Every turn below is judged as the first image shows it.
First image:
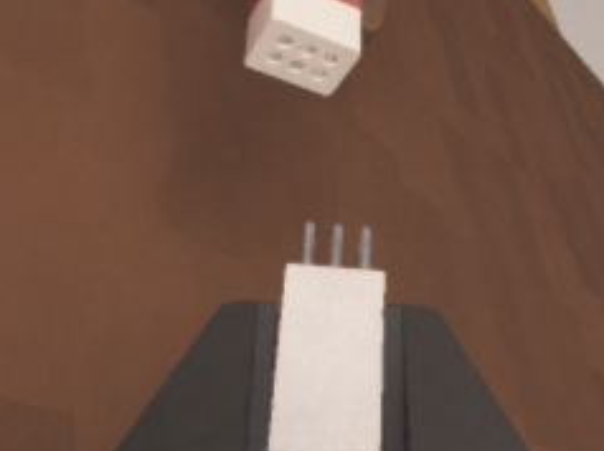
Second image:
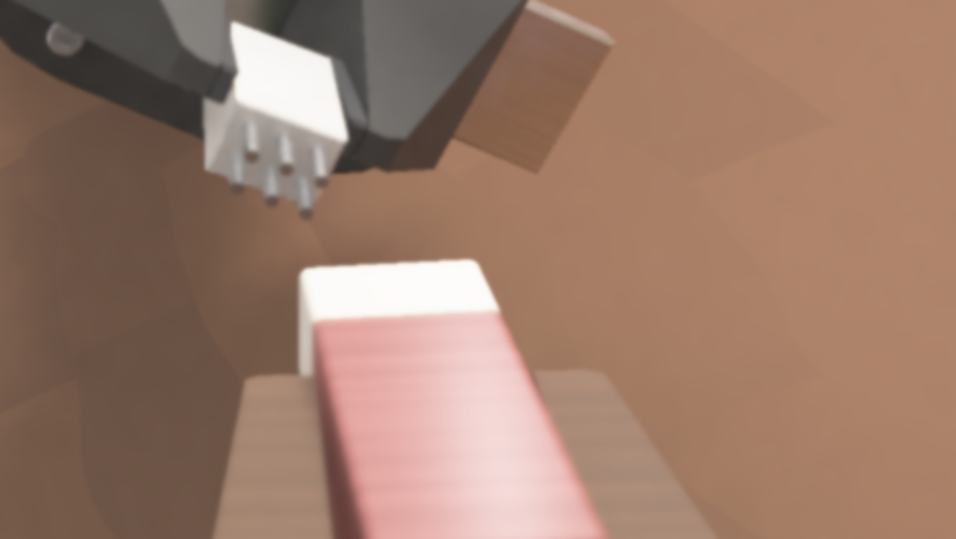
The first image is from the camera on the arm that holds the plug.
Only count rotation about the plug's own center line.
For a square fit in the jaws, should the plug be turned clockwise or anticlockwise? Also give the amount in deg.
Anticlockwise, 3°
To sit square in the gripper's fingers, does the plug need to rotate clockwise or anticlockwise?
Anticlockwise
